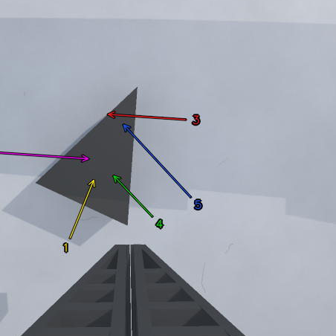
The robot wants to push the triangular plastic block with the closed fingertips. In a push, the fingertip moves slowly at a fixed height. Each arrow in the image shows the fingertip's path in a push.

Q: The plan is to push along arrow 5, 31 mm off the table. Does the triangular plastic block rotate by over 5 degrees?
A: Yes.
